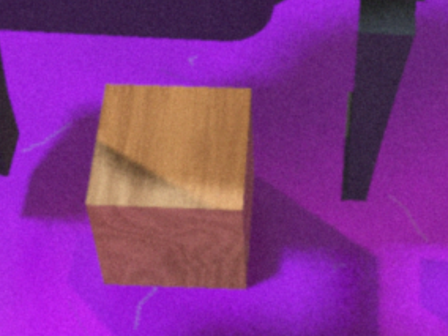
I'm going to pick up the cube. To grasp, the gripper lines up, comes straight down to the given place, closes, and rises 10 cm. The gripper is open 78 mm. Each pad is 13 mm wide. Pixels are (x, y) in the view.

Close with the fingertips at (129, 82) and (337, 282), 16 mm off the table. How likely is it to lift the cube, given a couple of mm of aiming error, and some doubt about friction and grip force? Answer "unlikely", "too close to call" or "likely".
too close to call
